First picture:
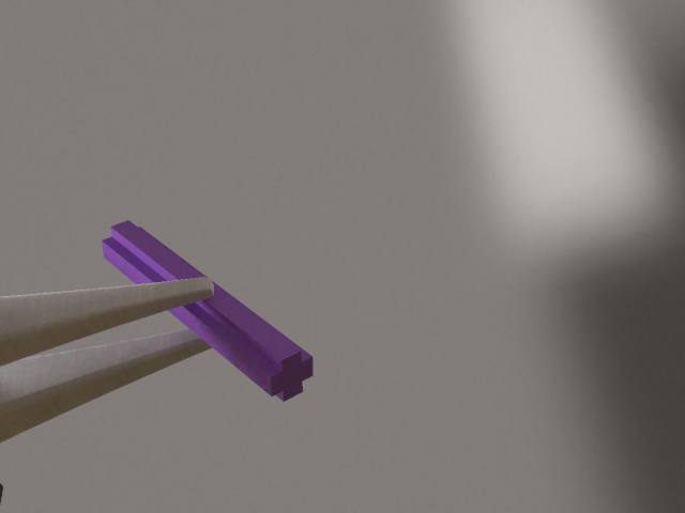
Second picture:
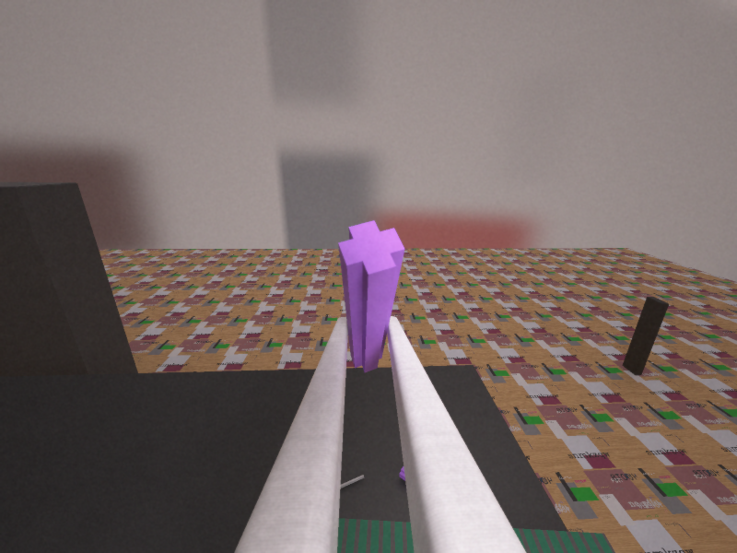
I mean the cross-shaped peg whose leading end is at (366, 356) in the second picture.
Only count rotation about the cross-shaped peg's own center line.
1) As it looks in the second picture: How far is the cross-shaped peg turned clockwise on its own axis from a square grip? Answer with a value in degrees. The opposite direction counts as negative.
-18.6
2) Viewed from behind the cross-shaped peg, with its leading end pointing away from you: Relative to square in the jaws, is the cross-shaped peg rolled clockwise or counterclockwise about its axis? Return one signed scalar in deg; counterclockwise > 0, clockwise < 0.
18.6
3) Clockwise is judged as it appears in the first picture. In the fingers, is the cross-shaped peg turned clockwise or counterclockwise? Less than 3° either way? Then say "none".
clockwise
